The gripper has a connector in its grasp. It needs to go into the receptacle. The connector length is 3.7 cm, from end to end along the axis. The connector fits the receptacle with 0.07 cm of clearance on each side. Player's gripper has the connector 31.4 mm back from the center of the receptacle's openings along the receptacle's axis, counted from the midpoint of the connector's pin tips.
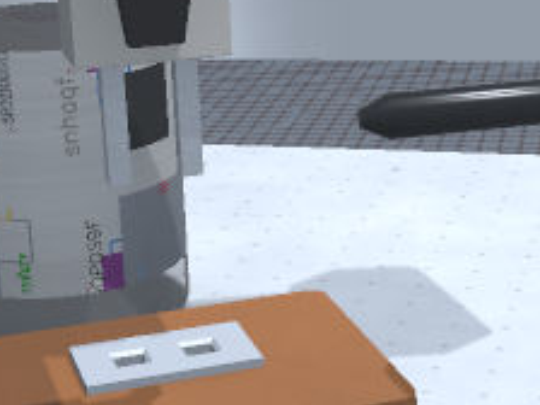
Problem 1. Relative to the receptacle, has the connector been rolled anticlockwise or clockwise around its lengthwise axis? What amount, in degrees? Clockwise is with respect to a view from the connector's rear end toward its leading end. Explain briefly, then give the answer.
Across its leading end, its midline runs from (107, 183) to (201, 171)
Matched to the receptacle, that would run from (107, 183) to (201, 171)
So it's rolled about 0°
So: 0°

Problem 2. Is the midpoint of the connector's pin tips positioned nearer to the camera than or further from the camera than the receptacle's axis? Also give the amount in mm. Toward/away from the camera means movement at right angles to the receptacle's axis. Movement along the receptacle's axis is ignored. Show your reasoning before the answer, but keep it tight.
Leading end at (155, 177), receptacle at (165, 352)
Gap along the axis ≈ 31.4 mm
Pushed straight in, it lands at (166, 353)
Its miss has a component of 1.3 px nearer to the camera
Scale that way ≈ 2.28 px/mm
Offset = 1.3 / 2.28 = 0.6 mm
So: Nearer, 0.6 mm

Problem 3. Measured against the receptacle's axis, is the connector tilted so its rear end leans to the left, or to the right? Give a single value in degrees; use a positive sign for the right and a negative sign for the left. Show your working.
Leading end at (155, 177)
20 mm back along its center line: (147, 59)
If it were straight, that would be at (147, 58)
The difference has a component of 0.0 px to the left
At about 6.27 px/mm, that's 0.0 / 6.27 = 0.0 mm
Its rear end leans asin(0.0 / 20) = 0° that way
So: 0

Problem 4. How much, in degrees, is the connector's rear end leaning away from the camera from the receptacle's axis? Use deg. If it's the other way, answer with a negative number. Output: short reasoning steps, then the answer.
Leading end at (155, 177)
20 mm back along its center line: (147, 59)
If it were straight, that would be at (147, 58)
The difference has a component of 0.0 px nearer to the camera
At about 1.32 px/mm, that's 0.0 / 1.32 = 0.0 mm
Its rear end leans asin(0.0 / 20) = 0° that way
So: 0
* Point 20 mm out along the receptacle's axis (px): (157, 241)
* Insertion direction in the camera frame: [0.02, 0.96, 0.28]
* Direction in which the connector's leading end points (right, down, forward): [0.02, 0.96, 0.29]
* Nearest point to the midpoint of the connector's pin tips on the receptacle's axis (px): (153, 176)
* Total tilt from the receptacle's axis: 0°
